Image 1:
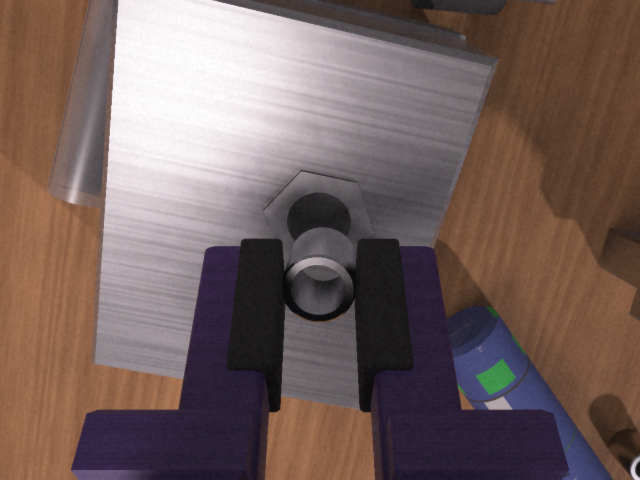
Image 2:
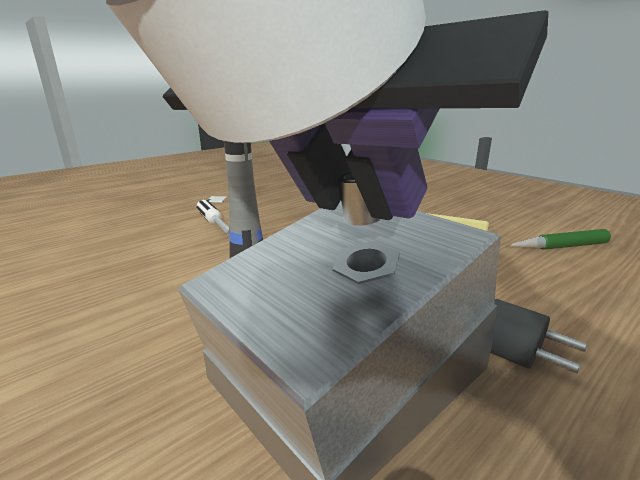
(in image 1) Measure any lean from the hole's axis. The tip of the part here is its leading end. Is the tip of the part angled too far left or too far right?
Too far right
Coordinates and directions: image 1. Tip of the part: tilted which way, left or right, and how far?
4° to the right
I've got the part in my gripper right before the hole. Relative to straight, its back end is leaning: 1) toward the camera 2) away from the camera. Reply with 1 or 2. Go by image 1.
1
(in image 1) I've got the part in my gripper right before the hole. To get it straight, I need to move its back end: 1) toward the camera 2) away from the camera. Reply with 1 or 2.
2
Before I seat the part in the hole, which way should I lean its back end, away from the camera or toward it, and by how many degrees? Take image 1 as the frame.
Away from the camera, by 6 degrees.
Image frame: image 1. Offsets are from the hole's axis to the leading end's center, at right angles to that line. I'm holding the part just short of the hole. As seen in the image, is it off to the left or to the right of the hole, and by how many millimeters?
To the right, 1 mm
